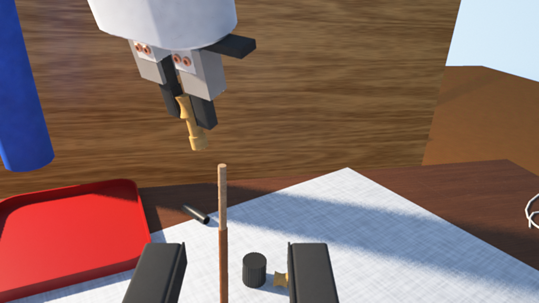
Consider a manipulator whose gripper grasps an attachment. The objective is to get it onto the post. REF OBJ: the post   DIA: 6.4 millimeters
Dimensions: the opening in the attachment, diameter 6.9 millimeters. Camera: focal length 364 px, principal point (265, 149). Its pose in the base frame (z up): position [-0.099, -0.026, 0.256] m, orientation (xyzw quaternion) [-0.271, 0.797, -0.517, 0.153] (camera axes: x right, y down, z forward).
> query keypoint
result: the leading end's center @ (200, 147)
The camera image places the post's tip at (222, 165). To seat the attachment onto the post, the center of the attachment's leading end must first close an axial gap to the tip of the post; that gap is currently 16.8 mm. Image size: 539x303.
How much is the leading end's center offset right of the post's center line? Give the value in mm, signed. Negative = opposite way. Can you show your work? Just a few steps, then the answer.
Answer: Leading end at (200, 147), post at (222, 165)
Gap along the axis ≈ 16.8 mm
Pushed straight on, it lands at (201, 167)
Its miss has a component of 20.7 px left
Scale that way ≈ 1.33 px/mm
Offset = 20.7 / 1.33 = 15.6 mm
So: -15.6
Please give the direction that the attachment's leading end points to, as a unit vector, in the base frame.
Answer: [-0.23, -0.06, -0.97]
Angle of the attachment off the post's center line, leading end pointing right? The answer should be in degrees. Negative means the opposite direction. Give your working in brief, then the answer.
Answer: Leading end at (200, 147)
30 mm back along its center line: (190, 108)
If it were straight, that would be at (198, 108)
The difference has a component of 9.0 px left
At about 1.45 px/mm, that's 9.0 / 1.45 = 6.2 mm
Its top leans asin(6.2 / 30) = 12° that way, so its leading end points right
So: 12
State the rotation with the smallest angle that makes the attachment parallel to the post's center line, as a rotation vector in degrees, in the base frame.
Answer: [4, -13, 0]
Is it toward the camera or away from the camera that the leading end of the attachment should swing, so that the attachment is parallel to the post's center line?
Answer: away
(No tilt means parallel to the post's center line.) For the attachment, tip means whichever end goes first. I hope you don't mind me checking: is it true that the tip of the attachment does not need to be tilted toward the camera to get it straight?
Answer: Yes
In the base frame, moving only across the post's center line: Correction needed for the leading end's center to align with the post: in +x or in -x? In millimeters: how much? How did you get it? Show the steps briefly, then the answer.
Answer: Move right ≈ 15.6 mm, along [-0.71, -0.70, 0.00]
Move away from the camera ≈ 2.5 mm, along [0.70, -0.71, 0.00]
x: 15.6 × -0.71 + 2.5 × 0.7 = -9.3 mm
So: -x, 9.3 mm
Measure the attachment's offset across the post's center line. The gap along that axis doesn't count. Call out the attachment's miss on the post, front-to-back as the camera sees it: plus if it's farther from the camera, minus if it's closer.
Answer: -2.5 mm
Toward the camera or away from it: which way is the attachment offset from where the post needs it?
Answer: Toward
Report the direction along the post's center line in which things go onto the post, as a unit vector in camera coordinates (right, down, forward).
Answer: [-0.04, 0.91, 0.42]
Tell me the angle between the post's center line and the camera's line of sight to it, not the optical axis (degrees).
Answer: 63°
